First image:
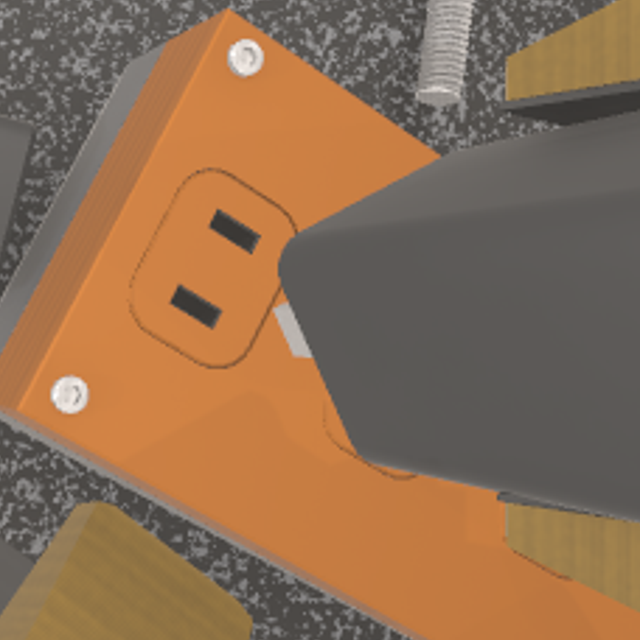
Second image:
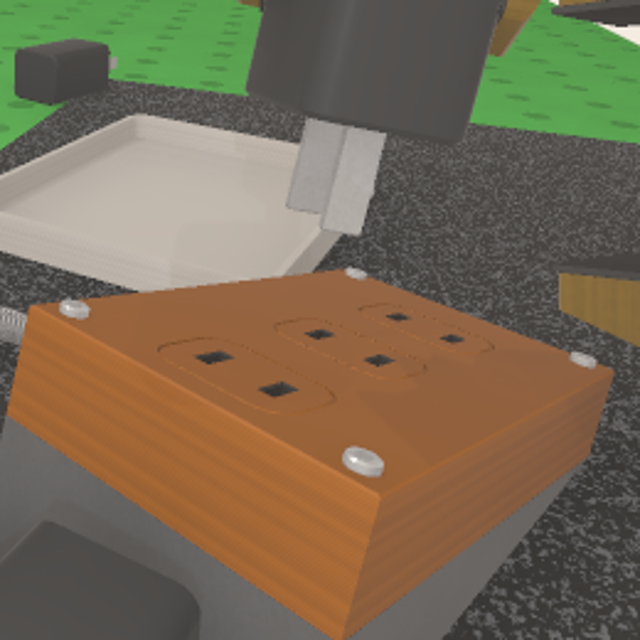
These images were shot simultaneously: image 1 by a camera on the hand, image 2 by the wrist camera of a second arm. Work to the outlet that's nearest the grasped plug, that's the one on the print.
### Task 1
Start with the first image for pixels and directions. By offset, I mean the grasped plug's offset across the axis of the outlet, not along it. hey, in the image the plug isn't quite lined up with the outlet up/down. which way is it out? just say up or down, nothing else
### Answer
down
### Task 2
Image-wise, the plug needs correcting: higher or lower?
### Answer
Higher
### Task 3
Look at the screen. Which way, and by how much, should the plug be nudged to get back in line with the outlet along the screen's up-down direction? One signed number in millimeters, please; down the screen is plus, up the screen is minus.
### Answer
-5.6 mm
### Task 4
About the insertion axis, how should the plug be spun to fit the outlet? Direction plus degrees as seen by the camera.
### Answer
CCW 35°
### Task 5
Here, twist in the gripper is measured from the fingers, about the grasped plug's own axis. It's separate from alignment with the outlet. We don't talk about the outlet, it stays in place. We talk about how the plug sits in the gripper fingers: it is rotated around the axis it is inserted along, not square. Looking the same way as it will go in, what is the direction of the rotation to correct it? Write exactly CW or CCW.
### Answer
CW
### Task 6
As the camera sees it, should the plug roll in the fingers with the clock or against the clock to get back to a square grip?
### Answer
with the clock
